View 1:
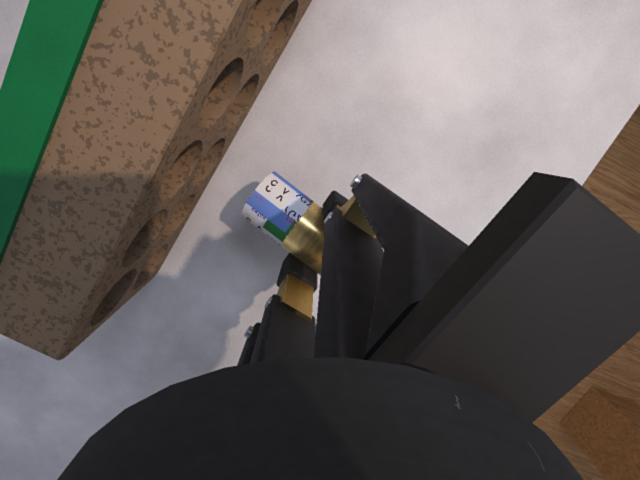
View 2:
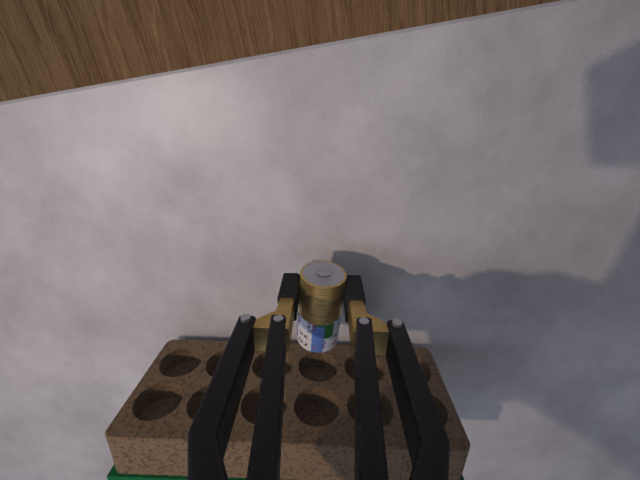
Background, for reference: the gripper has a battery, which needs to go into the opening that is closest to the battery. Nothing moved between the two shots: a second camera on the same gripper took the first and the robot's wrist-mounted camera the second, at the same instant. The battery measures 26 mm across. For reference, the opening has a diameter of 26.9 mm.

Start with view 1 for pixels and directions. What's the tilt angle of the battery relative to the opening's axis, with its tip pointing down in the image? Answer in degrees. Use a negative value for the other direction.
-5

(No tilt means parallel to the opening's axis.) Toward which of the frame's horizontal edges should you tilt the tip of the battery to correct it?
Toward the bottom edge

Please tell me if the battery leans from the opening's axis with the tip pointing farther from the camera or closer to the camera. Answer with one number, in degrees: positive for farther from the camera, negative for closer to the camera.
7

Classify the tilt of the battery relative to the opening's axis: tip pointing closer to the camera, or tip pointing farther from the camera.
Farther

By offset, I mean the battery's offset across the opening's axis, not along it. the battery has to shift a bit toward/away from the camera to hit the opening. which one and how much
away, 2.0 mm
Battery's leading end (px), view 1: (257, 193)
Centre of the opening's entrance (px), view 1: (208, 163)
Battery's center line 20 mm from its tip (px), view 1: (292, 219)
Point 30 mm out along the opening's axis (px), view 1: (264, 199)
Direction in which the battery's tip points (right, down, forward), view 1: [-0.79, -0.61, -0.07]
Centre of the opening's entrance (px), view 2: (318, 366)
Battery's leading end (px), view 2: (317, 336)
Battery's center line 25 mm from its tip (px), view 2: (320, 306)
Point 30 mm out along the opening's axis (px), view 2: (319, 329)
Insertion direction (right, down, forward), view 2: [-0.03, 0.93, 0.37]
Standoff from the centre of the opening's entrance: 25.8 mm
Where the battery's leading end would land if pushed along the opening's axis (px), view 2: (316, 368)
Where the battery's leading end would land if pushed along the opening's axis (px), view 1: (208, 161)

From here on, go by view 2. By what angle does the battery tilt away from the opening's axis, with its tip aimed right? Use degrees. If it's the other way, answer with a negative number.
-3

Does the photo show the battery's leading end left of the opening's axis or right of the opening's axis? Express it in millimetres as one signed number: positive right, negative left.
-1.2
